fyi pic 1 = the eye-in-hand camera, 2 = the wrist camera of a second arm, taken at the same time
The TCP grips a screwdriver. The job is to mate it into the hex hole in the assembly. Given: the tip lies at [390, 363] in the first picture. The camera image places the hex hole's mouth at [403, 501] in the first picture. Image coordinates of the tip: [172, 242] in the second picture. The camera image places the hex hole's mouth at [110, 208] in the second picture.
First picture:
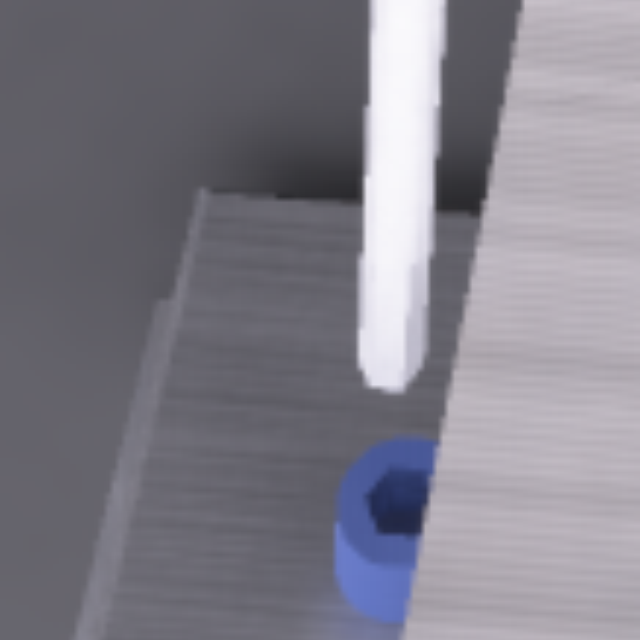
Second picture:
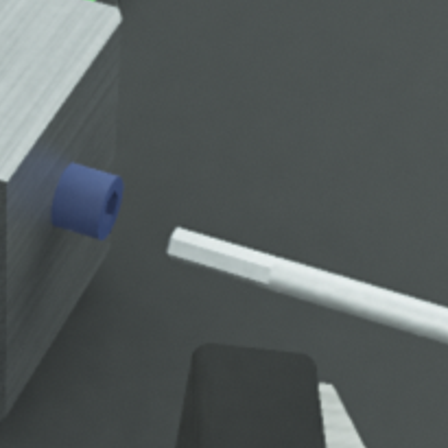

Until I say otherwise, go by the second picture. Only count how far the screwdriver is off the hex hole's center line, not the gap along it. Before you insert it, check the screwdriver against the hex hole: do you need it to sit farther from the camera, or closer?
Closer
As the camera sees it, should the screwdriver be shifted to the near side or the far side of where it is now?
the near side
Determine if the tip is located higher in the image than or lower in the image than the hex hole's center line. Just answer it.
Lower
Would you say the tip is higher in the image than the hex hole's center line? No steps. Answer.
No
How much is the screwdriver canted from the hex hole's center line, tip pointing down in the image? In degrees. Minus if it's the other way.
0
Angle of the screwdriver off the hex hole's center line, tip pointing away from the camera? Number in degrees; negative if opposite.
0
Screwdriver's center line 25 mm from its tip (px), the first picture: [407, 31]
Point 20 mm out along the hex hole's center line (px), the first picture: [417, 250]
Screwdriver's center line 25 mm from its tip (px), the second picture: [430, 320]
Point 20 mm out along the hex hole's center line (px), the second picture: [315, 270]
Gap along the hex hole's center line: 5.8 mm
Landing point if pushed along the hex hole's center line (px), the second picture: [114, 225]
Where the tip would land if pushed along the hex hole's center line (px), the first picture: [387, 433]
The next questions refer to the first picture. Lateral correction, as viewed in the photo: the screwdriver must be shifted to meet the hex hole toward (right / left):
Right
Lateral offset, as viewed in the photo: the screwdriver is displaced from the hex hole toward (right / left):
Left
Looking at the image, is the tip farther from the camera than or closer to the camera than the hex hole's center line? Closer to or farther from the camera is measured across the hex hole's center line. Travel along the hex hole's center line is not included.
Farther
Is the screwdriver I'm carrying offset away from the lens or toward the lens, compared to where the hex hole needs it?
It's offset away from the lens.
